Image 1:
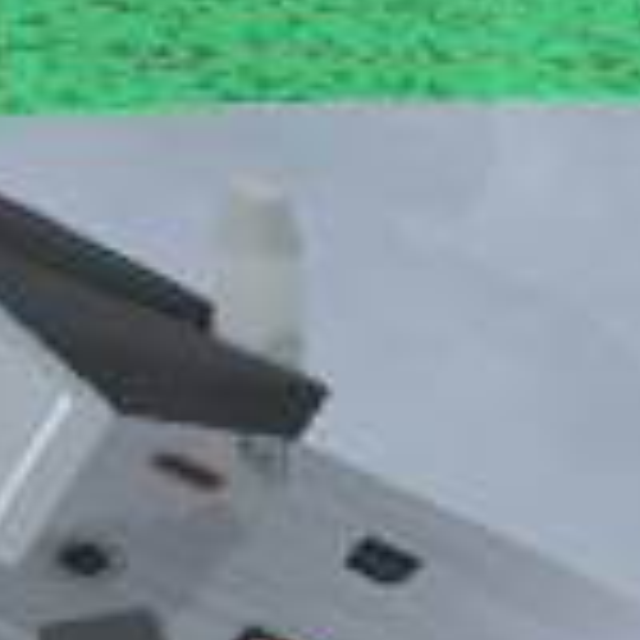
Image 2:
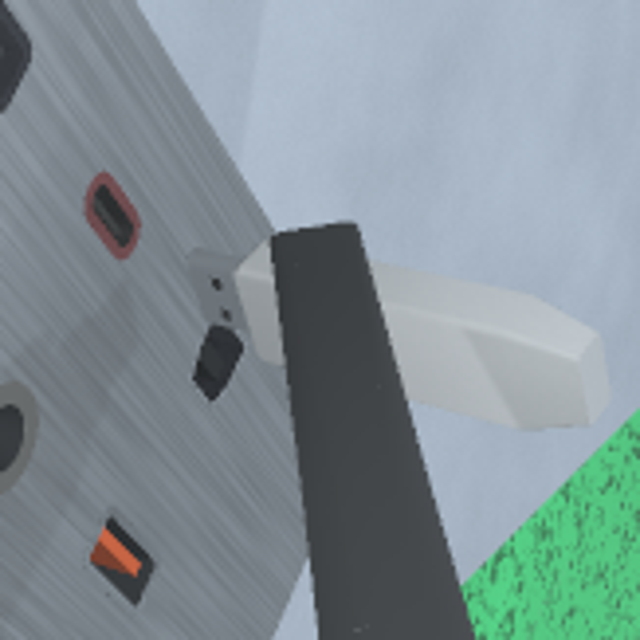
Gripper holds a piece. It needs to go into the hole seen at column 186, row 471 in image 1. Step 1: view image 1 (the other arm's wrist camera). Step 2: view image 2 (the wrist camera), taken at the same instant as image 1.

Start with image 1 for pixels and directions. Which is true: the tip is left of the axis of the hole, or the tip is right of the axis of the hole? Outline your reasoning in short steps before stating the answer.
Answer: Tip at (262, 471), hole at (186, 471)
Gap along the axis ≈ 5.2 mm
Pushed straight in, it lands at (257, 504)
Its miss has a component of 74.8 px right
Scale that way ≈ 8.01 px/mm
Offset = 74.8 / 8.01 = 9.3 mm
Answer: Right

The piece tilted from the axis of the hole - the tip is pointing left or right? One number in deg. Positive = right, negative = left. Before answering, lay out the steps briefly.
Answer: Tip at (262, 471)
30 mm back along its center line: (257, 262)
If it were straight, that would be at (292, 264)
The difference has a component of 34.2 px left
At about 8.74 px/mm, that's 34.2 / 8.74 = 3.9 mm
Its back end leans asin(3.9 / 30) = 7° that way, so its tip points right
Answer: 7

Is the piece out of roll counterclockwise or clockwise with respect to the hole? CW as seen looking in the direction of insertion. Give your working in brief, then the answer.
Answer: Across its tip, its midline runs from (254, 474) to (270, 467)
Matched to the hole, that would run from (257, 476) to (267, 466)
So it's rolled about 21° clockwise
Answer: Clockwise

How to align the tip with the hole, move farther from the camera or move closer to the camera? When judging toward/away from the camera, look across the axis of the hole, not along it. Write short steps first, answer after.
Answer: Image 1: tip at (262, 471), hole at (186, 471)
Image 2: tip at (201, 284), hole at (112, 216)
Let g be the gap along the axis, d the offset away from image 1's camera, and s the offset to the right in image 1
s ≈ 9.3 mm
In image 1 it looks 1.3 mm out along the axis: 0.81 g + 0.59 d - 0.01 s = 1.3
In image 2 it looks 4.5 mm across the axis (down is positive): -1.0 d - 0.02 s = 4.5
Solving: g = 5.1 mm, d = -4.7 mm
Answer: Farther
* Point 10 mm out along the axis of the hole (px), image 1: (194, 407)
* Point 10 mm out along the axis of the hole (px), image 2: (207, 236)
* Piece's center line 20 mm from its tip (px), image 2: (382, 328)
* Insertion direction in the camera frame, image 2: [-0.81, -0.21, 0.55]
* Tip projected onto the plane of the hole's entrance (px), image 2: (154, 274)

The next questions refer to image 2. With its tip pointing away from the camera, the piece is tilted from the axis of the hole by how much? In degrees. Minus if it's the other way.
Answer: 7

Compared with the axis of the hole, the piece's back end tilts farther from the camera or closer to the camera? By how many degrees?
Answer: 7° closer

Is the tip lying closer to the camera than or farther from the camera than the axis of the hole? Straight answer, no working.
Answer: Farther
